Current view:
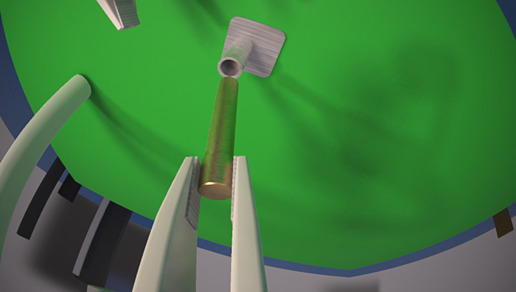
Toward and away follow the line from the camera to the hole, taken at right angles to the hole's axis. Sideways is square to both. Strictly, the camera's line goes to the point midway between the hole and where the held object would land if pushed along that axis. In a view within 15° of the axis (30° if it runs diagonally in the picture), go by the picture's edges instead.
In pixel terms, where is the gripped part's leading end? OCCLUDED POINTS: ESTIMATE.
(228, 84)

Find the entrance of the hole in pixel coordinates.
(229, 68)

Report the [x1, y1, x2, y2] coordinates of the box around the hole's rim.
[220, 59, 239, 76]

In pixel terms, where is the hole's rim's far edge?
(225, 75)

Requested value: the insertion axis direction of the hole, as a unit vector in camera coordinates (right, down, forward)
[0.17, -0.75, 0.64]

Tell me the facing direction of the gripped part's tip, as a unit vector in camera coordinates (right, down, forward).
[-0.03, -0.77, 0.64]

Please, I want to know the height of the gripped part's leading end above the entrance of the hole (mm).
14 mm

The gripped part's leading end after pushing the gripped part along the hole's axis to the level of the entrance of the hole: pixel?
(233, 75)

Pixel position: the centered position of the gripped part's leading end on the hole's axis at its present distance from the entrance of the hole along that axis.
(224, 77)

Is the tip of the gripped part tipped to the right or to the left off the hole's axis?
left

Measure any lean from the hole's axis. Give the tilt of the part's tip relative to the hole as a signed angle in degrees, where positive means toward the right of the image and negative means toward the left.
-10°

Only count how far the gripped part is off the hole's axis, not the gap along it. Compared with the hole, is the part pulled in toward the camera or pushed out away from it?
Pushed out

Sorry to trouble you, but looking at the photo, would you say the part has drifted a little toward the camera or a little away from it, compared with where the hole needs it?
away

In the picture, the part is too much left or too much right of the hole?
Too much right

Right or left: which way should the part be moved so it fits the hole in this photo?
left
